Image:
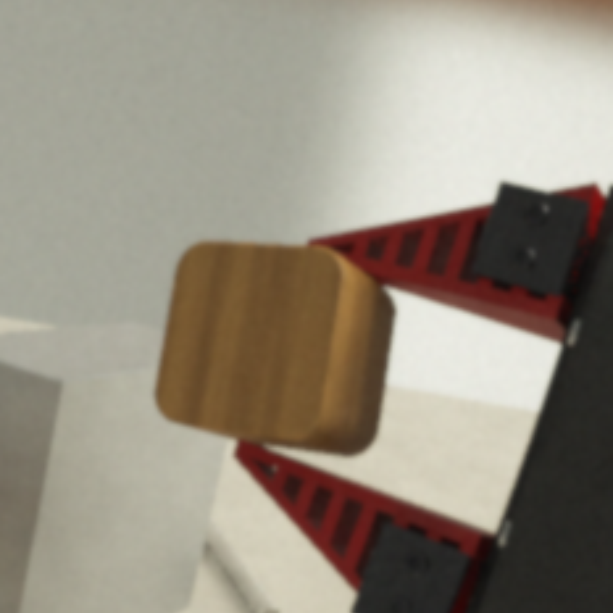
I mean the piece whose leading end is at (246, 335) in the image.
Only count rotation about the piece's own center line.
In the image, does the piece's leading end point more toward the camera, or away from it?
toward

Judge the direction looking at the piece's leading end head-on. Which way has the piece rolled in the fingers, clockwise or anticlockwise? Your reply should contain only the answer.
anticlockwise
